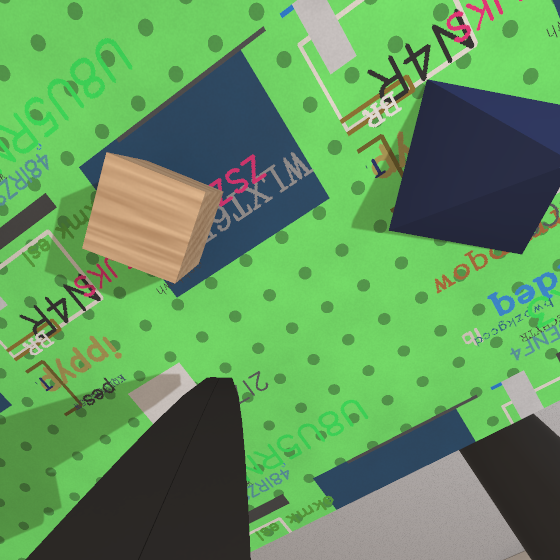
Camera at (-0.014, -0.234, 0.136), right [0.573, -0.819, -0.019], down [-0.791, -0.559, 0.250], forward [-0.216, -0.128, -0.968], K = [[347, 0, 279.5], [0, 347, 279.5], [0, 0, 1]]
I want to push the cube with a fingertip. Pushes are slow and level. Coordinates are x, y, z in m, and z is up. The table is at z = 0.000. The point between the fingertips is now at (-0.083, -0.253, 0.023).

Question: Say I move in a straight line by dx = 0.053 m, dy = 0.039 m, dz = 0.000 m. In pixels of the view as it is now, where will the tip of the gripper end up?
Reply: (207, 195)

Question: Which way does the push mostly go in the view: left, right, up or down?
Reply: up

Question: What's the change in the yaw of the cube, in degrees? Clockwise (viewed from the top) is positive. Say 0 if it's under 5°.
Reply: -17

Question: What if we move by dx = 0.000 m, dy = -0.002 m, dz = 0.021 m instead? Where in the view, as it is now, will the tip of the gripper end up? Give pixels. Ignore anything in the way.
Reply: (214, 422)

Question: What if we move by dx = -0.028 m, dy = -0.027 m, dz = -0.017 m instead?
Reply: (246, 438)
